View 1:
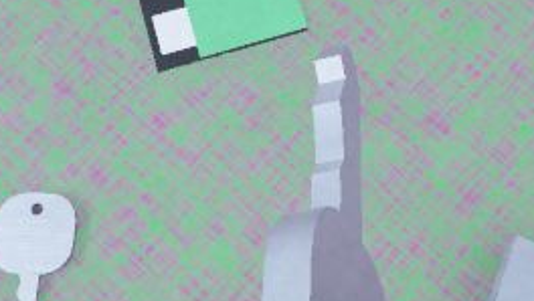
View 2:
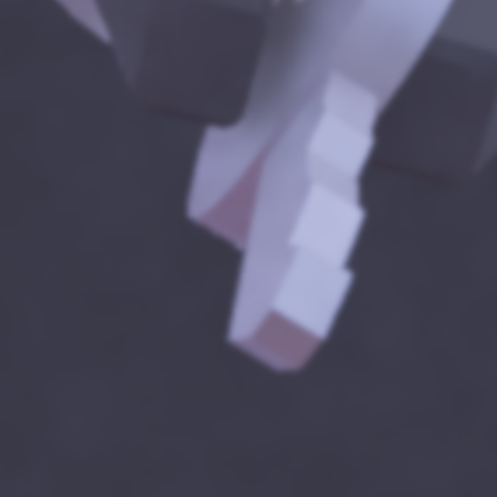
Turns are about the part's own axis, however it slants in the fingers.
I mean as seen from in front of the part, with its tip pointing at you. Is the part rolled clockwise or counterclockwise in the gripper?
Clockwise
